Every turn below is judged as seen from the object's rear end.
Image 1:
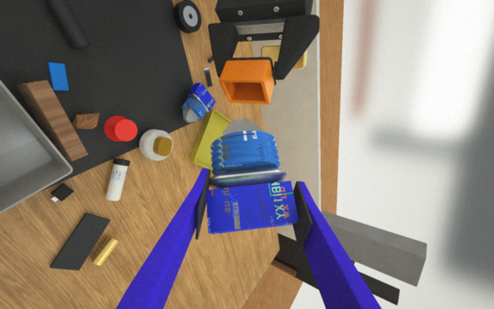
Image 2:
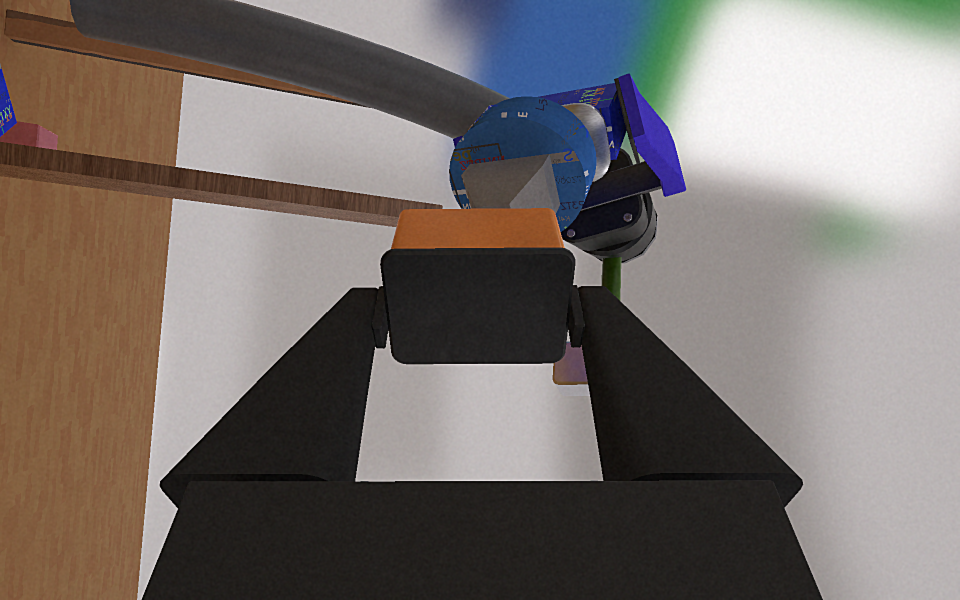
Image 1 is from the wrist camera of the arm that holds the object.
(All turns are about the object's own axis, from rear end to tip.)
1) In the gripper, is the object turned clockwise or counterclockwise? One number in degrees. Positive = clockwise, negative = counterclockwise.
-7

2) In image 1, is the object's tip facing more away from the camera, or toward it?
Away

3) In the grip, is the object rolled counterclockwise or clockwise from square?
Counterclockwise
